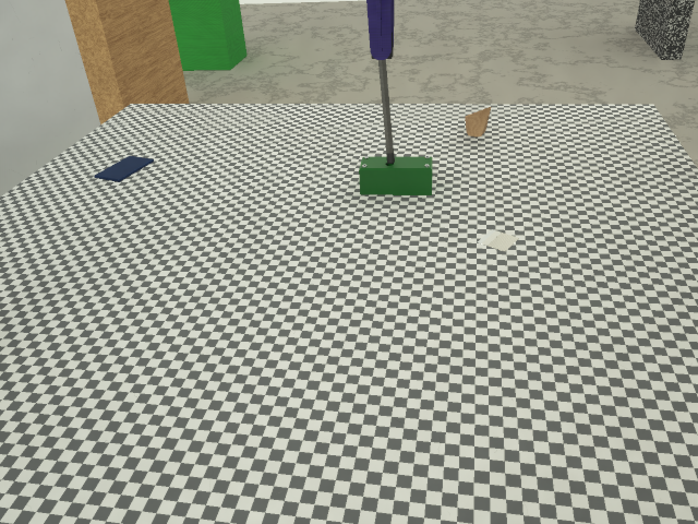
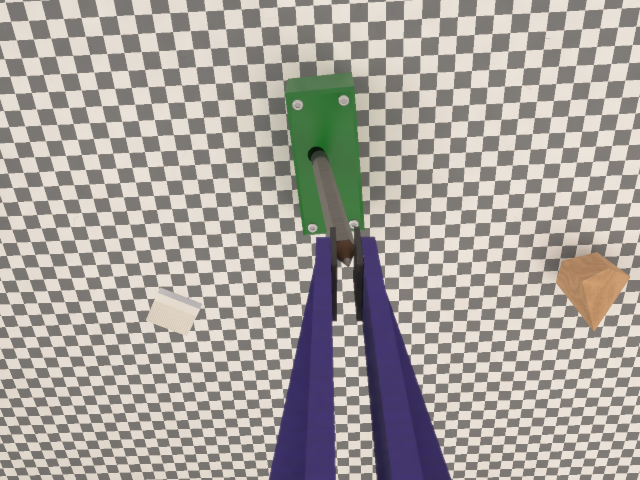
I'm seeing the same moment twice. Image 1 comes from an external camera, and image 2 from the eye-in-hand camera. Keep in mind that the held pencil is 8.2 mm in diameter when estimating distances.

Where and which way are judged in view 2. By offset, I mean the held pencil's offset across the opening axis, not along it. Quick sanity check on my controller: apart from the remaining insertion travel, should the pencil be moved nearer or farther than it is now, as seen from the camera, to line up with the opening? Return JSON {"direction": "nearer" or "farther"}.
{"direction": "nearer"}

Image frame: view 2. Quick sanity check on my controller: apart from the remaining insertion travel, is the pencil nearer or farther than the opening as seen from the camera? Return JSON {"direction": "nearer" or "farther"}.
{"direction": "farther"}

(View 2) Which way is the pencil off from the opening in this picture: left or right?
right

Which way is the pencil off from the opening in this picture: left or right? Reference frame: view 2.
right

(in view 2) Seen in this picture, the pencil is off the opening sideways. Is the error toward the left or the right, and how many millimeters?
Toward the right, 1.4 mm

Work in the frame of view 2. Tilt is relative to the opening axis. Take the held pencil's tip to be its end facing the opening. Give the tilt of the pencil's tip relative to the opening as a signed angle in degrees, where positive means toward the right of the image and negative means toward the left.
-4.6°

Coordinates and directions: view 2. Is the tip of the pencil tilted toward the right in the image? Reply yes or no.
no

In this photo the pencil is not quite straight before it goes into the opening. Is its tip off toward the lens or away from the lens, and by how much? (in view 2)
Away from the lens, 4.5°
